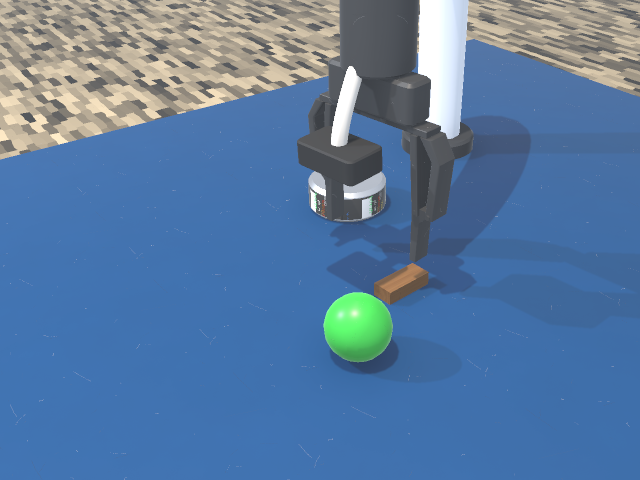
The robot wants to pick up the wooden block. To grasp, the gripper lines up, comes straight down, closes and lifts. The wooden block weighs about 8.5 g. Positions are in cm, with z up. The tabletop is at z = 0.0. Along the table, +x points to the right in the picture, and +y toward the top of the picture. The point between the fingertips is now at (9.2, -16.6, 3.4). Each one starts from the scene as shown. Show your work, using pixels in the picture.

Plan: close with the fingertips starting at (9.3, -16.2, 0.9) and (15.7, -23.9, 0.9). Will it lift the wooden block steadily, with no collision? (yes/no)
Open fingertips: (375, 255) and (451, 301)
Their height above the table: 0.9 cm
Way in: clear.
The fingers overlap it by 0.4 cm from their tips.
Width at the pads: 2.0 cm
Once gripped, the pads press on it head-on.
Weight: about 8.5 g
Center of mass: (401, 283), 1.1 cm horizontally from the middle of where it's gripped
The pads can hold that.
Answer: yes

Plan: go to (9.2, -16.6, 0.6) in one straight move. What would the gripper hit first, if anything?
Path of the gripper's tip: (375, 236) to (374, 260)
Height above the table: 3.4 cm to 0.6 cm
After 2.2 cm, a finger hits the wooden block at (425, 274).
Answer: The wooden block
